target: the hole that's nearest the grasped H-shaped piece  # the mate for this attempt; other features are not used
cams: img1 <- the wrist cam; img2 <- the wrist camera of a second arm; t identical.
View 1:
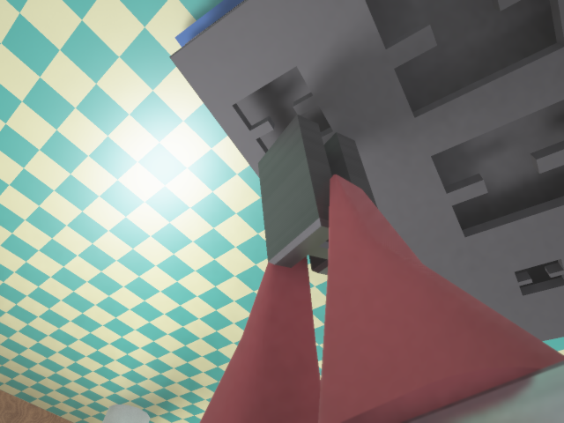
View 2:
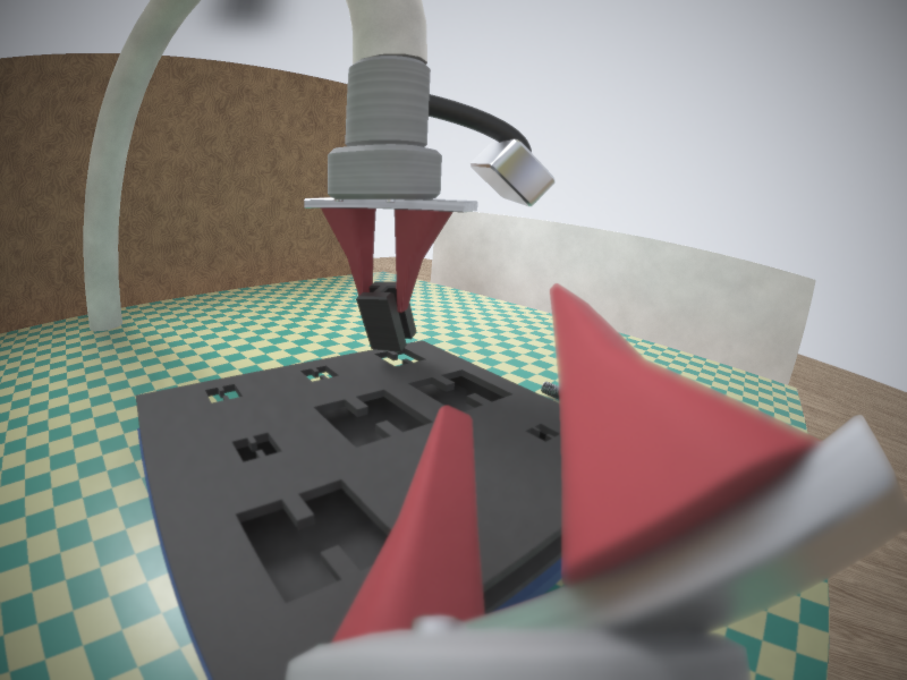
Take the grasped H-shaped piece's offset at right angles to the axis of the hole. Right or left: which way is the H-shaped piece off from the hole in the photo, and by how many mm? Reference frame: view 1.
Right, 8.7 mm

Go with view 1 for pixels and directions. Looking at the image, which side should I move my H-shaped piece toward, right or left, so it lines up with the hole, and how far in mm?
Left, 8.7 mm

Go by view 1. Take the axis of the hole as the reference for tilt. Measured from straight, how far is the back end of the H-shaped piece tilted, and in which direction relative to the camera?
16°, away from the camera

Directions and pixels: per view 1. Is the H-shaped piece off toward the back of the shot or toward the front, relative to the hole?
Toward the back

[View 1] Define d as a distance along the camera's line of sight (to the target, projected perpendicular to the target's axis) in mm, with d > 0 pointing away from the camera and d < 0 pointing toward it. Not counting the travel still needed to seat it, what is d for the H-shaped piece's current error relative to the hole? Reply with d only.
4.0

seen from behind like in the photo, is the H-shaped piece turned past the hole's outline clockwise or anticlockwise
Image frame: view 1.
anticlockwise

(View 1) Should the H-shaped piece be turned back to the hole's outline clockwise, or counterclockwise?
clockwise

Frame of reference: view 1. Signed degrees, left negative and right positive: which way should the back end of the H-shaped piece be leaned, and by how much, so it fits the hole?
-12°
